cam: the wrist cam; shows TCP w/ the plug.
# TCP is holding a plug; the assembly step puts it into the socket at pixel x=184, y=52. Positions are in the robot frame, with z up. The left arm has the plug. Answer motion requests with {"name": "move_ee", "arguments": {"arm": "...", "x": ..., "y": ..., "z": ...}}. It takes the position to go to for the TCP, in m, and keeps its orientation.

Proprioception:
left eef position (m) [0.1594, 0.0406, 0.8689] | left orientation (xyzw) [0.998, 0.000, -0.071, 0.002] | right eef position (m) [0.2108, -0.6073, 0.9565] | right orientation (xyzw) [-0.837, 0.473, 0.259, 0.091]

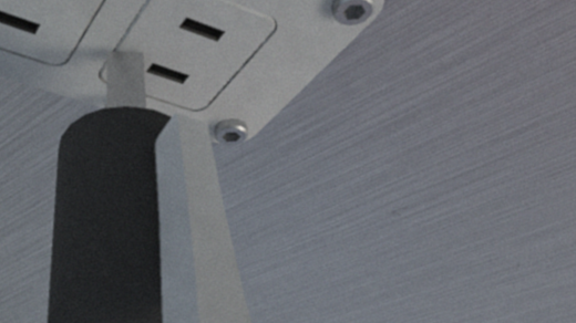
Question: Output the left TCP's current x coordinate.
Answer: 0.1594 m

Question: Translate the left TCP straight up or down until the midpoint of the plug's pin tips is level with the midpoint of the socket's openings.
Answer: {"name": "move_ee", "arguments": {"arm": "left", "x": 0.1594, "y": 0.0406, "z": 0.8677}}
